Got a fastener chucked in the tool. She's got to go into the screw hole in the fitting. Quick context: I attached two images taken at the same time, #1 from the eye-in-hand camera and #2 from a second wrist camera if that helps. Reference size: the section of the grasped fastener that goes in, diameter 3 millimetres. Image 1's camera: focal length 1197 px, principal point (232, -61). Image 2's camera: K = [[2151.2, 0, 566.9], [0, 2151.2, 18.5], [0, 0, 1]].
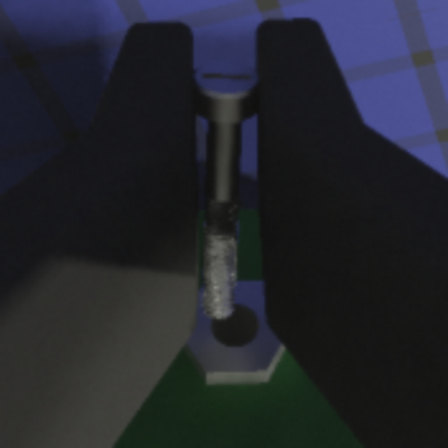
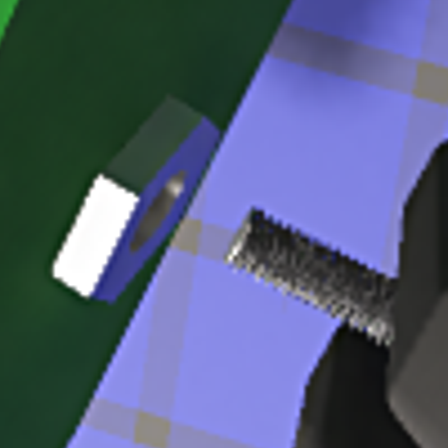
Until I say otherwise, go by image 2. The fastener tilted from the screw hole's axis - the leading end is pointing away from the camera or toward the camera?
Toward

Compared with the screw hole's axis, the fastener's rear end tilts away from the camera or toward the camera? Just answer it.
Away

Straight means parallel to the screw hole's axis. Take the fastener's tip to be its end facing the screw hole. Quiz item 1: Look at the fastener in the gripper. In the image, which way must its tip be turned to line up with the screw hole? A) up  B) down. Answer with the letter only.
A

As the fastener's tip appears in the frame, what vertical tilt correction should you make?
Tip tilted up

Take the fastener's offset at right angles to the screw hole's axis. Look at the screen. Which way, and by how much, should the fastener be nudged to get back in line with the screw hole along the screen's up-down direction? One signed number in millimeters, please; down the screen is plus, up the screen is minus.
+1 mm

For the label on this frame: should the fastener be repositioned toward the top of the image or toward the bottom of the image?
Bottom

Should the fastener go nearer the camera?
No
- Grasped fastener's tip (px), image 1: (217, 307)
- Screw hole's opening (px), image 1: (234, 325)
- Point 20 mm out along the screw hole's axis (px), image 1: (231, 190)
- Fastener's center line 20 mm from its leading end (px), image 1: (225, 119)
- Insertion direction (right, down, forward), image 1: [0.01, 0.76, 0.65]
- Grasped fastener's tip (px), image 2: (238, 234)
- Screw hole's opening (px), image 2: (157, 211)
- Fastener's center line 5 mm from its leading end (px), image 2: (337, 284)
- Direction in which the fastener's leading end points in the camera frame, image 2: [-0.86, -0.47, -0.19]
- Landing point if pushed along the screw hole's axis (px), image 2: (165, 189)
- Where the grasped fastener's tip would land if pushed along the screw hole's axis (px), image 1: (218, 330)
